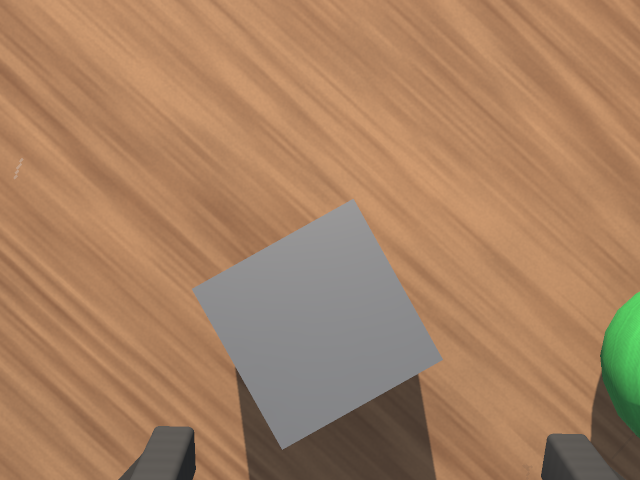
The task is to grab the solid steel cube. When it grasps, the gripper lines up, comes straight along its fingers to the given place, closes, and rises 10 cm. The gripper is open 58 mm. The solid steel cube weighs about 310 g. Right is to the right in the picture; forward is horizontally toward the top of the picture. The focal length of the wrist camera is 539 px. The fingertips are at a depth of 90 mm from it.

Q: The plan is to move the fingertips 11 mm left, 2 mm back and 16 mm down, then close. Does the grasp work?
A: No.

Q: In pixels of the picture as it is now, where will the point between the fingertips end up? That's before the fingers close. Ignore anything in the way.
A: (306, 431)

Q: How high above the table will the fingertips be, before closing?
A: 28 mm

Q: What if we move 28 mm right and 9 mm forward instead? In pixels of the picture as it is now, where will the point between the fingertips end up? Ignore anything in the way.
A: (535, 400)

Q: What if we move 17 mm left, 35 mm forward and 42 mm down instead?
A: (284, 237)

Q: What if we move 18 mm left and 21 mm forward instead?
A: (259, 327)

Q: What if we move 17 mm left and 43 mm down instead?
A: (282, 381)
